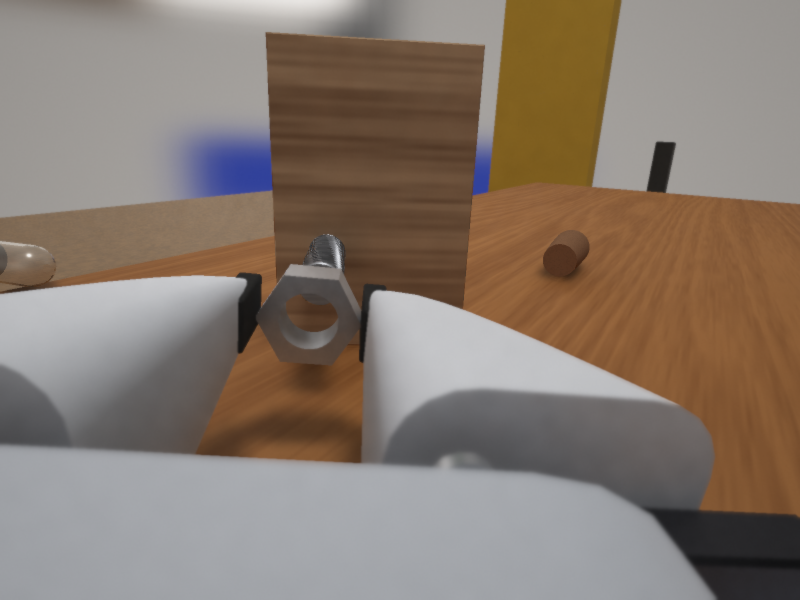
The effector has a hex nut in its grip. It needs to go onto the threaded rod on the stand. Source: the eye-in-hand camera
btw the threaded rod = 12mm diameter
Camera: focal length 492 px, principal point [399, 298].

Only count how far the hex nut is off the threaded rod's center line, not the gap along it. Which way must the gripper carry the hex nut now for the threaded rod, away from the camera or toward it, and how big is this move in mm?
Toward the camera, 1.5 mm.
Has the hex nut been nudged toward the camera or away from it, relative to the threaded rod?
Away from it
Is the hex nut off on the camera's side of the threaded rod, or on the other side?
the other side
